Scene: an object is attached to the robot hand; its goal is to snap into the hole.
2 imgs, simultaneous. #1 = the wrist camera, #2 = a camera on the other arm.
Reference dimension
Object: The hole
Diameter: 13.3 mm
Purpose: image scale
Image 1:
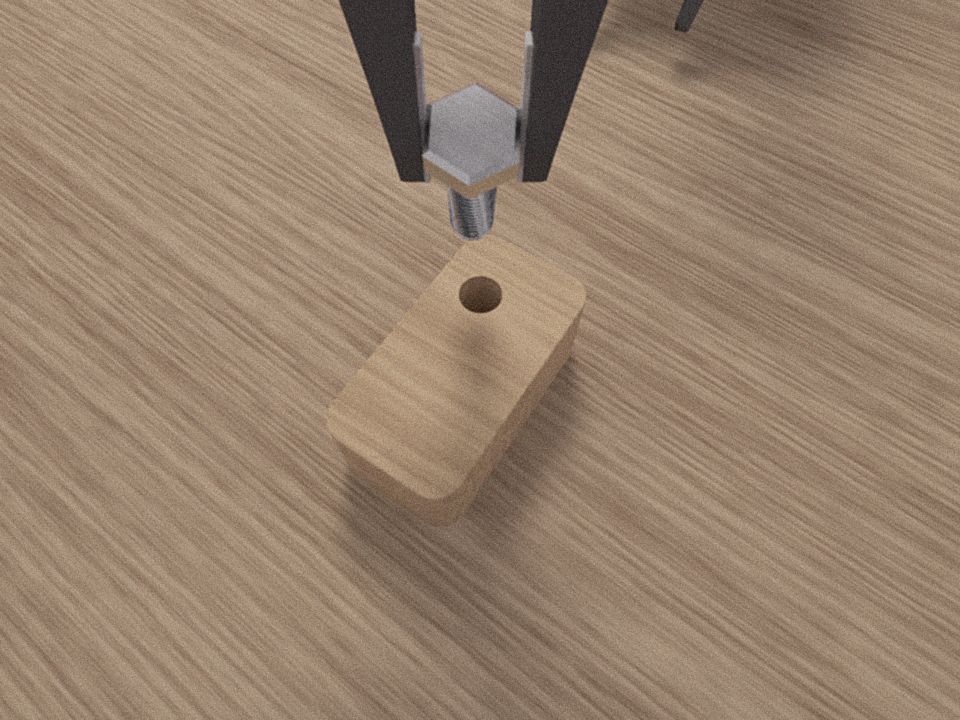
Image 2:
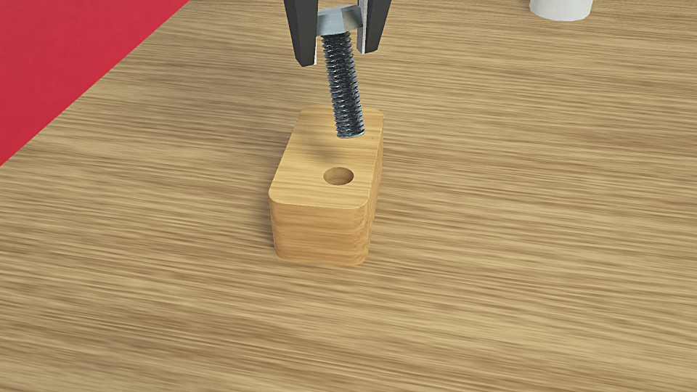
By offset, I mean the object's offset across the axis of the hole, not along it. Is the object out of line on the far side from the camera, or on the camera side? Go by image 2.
On the camera side, 5.9 mm.
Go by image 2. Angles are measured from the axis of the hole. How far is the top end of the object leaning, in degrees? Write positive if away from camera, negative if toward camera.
+17.2°
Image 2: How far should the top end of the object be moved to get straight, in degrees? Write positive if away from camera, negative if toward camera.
-17.2°
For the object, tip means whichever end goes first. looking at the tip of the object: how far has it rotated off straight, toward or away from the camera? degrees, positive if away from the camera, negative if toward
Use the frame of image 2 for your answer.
-17.2°
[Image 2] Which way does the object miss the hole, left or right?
right
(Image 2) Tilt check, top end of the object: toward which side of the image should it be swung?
Right
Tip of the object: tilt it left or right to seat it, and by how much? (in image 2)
Left by 8.2°
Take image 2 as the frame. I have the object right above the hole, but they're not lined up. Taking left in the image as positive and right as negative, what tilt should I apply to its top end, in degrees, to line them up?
-8.2°
